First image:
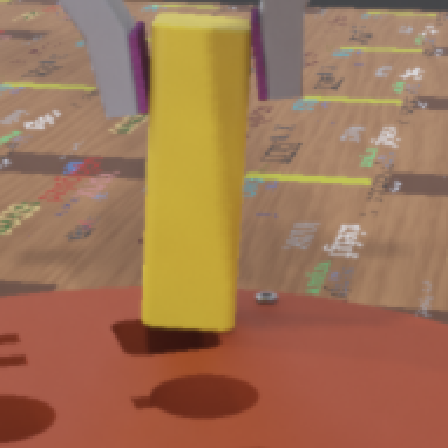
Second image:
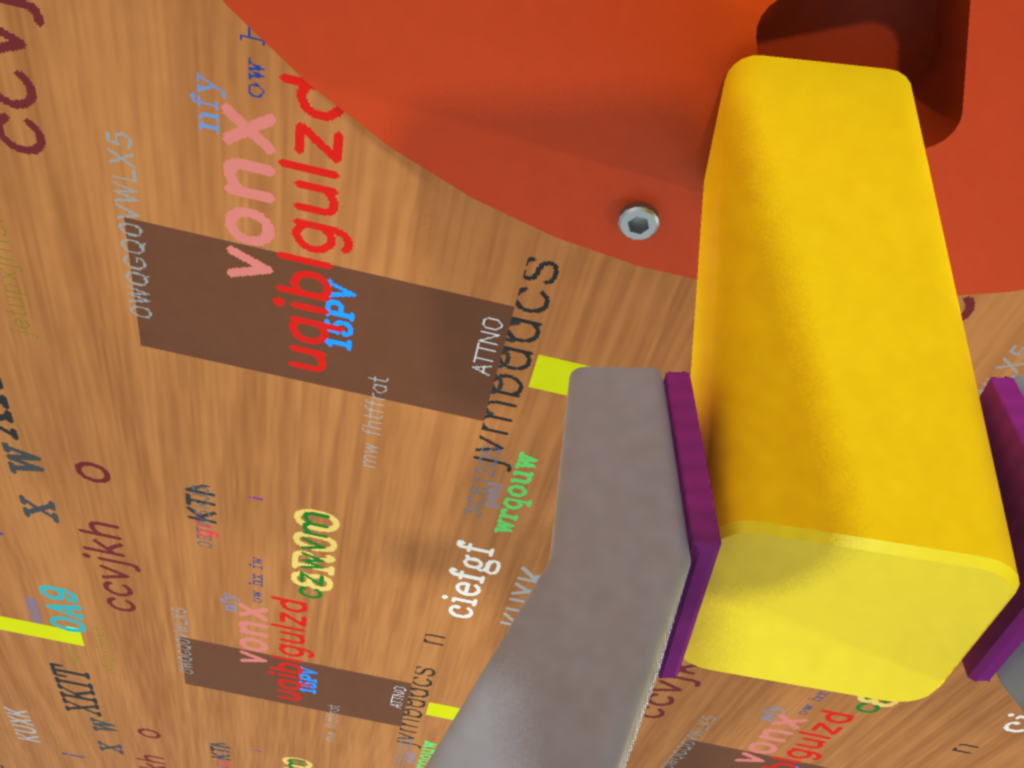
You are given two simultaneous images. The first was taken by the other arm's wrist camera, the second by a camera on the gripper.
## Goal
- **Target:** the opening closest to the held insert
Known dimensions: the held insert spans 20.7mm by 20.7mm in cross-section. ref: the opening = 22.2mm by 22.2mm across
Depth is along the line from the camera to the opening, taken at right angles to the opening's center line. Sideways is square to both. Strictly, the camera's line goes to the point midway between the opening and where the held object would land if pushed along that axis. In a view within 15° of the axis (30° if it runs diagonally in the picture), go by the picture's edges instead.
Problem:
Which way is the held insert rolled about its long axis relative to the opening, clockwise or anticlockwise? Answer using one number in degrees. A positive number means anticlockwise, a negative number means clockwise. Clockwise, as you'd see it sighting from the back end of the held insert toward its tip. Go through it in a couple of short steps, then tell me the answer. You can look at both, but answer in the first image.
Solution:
Across its tip, its midline runs from (146, 312) to (232, 317)
Matched to the opening, that would run from (147, 316) to (230, 313)
So it's rolled about 17° clockwise
Answer: -17
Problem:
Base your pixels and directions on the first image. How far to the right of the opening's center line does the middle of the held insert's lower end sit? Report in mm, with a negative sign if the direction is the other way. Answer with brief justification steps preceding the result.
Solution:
Tip at (189, 314), opening at (165, 334)
Gap along the axis ≈ 1.8 mm
Pushed straight in, it lands at (189, 322)
Its miss has a component of 24.3 px to the right
Scale that way ≈ 4.42 px/mm
Offset = 24.3 / 4.42 = 5.5 mm
Answer: 5.5
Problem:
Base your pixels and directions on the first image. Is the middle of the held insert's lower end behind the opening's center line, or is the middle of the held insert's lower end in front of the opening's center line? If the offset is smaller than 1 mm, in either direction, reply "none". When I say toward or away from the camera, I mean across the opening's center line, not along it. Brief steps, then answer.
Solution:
The first image: tip at (189, 314), opening at (165, 334)
The second image: tip at (801, 140), opening at (861, 75)
Let g be the gap along the axis, d the offset away from the first image's camera, and s the offset to the right in the first image
s ≈ 5.5 mm
In the first image it looks 4.4 mm out along the axis: 0.93 g + 0.36 d = 4.4
In the second image it looks 4.7 mm out along the axis: 0.5 g + 0.78 d - 0.38 s = 4.7
Solving: g = 1.8 mm, d = 7.5 mm
Answer: behind
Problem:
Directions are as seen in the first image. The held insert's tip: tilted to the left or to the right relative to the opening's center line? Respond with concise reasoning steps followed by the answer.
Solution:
Tip at (189, 314)
50 mm back along its center line: (200, 93)
If it were straight, that would be at (185, 93)
The difference has a component of 14.8 px to the right
At about 4.7 px/mm, that's 14.8 / 4.7 = 3.1 mm
Its back end leans asin(3.1 / 50) = 4° that way, so its tip points to the left
Answer: left
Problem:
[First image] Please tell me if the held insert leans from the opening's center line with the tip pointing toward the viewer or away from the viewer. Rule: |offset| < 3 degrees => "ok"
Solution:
ok
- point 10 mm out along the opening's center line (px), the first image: (164, 292)
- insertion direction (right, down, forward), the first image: [-0.01, 0.91, 0.42]
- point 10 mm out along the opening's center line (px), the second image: (874, 120)
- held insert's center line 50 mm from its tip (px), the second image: (819, 465)
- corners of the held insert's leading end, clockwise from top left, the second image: (734, 54), (913, 74), (860, 217), (704, 198)
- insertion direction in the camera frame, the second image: [0.12, -0.71, 0.69]
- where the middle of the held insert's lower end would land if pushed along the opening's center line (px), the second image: (799, 132)
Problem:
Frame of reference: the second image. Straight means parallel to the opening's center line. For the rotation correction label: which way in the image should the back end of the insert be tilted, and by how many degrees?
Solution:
Right, 4°
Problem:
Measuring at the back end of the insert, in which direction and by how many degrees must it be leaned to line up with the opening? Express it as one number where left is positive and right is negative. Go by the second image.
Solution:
-4°
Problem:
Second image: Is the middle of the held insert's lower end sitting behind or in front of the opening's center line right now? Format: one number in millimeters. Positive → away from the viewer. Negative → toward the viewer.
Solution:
4.9
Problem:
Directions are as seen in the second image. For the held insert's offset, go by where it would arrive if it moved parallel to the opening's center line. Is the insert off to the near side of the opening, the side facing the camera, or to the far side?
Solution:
far
